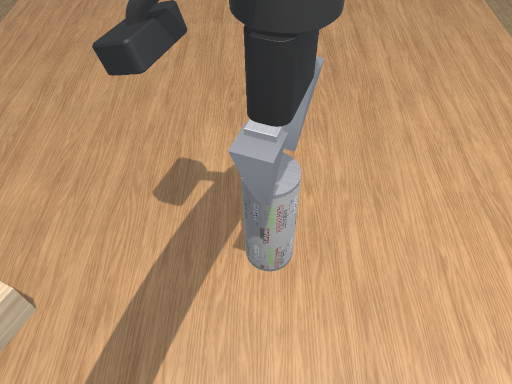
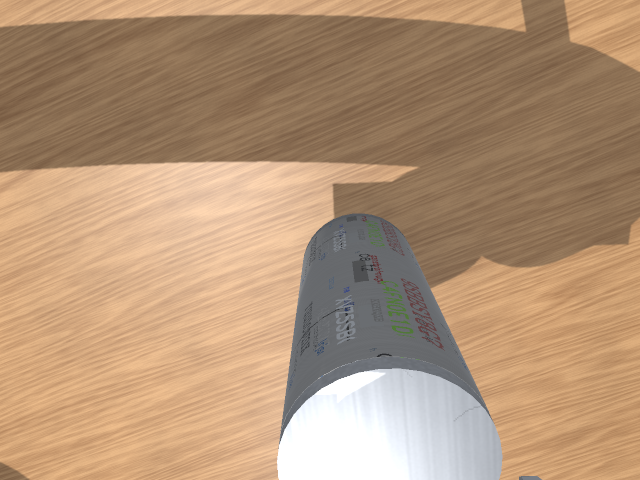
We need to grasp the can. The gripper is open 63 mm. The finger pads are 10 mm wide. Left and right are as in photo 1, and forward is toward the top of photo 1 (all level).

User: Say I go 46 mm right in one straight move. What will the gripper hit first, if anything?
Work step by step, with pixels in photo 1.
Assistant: Path of the gripper's tip: (278, 174) to (331, 174)
Height above the table: 134 mm to 134 mm
Nothing is in the way.
Answer: Nothing
